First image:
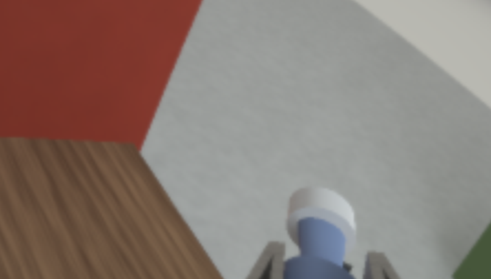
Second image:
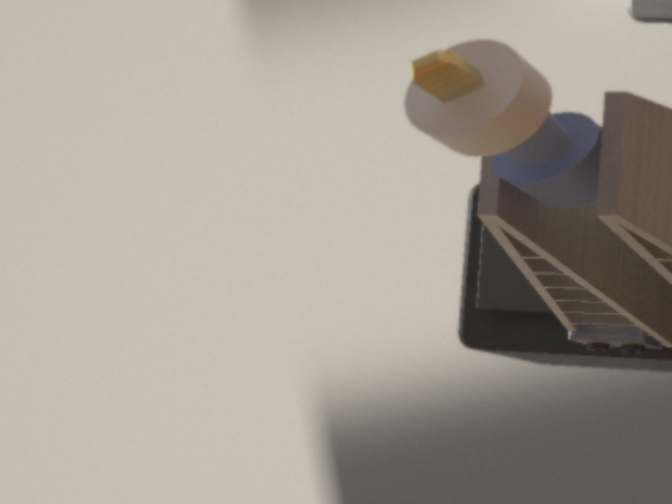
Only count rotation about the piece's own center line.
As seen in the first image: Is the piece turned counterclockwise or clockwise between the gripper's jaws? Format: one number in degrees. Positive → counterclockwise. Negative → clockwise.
-20
